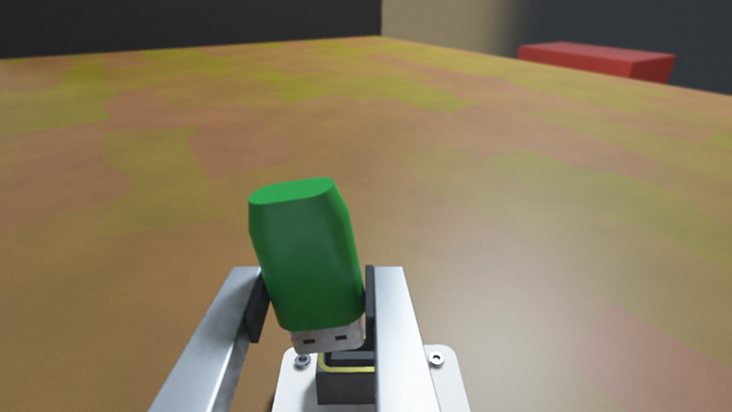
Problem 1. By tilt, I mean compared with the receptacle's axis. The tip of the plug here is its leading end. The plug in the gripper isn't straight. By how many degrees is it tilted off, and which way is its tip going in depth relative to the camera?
4°, tip toward the camera

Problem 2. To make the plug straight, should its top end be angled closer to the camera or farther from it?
It should be angled closer to the camera.

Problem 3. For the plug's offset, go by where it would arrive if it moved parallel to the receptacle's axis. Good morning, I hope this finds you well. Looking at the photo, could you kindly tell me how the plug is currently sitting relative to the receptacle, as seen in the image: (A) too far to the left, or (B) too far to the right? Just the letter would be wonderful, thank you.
A

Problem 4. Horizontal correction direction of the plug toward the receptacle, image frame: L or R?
R

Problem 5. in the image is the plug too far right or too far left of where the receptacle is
too far left

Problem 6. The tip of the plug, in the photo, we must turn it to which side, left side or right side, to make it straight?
left

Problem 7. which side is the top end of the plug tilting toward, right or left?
left

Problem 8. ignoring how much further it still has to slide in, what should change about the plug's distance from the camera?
make it farther
